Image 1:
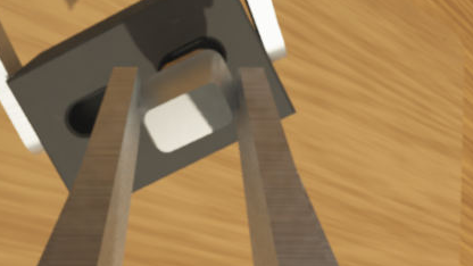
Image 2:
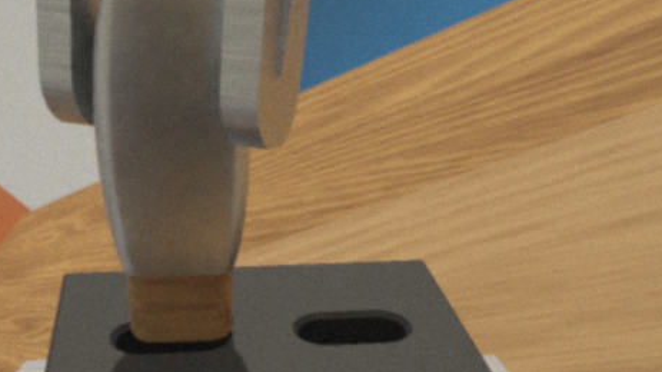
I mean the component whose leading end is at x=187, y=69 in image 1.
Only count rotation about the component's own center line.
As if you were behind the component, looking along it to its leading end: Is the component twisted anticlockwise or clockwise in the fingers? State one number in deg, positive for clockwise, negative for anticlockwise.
-26
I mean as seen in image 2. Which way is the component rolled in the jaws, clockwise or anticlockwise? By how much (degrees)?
Anticlockwise, 26°
